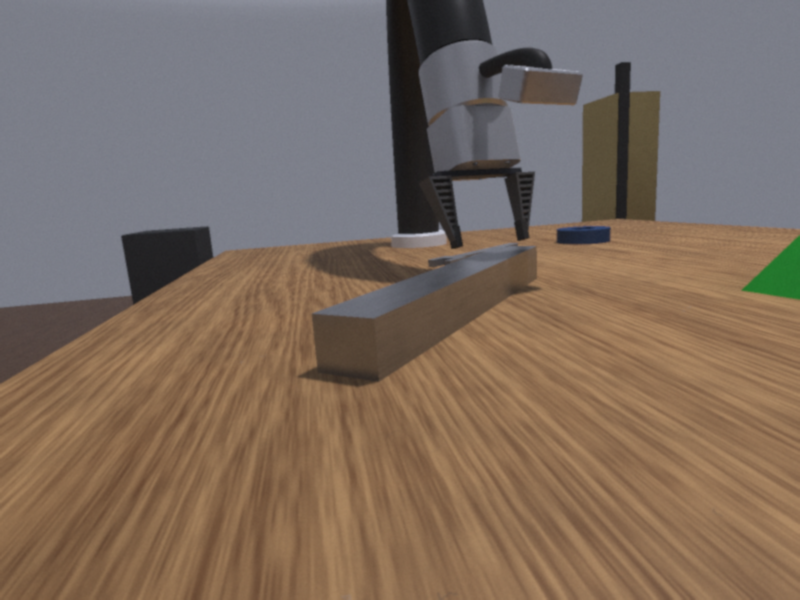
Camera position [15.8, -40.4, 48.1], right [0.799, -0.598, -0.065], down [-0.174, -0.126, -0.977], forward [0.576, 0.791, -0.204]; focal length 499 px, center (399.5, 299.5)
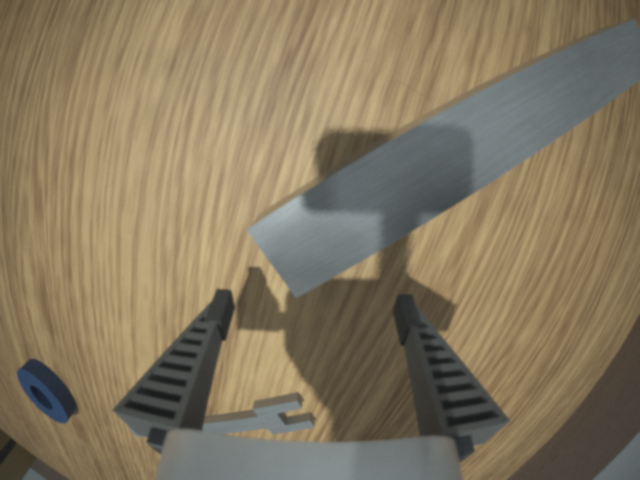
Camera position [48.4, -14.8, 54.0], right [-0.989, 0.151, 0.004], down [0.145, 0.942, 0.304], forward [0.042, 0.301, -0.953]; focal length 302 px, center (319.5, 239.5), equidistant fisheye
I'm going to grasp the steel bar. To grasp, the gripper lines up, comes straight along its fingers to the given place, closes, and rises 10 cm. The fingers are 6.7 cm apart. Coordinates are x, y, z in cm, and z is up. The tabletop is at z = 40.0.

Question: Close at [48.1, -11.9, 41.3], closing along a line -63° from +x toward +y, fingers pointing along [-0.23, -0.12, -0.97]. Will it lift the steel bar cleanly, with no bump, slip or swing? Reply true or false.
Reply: false
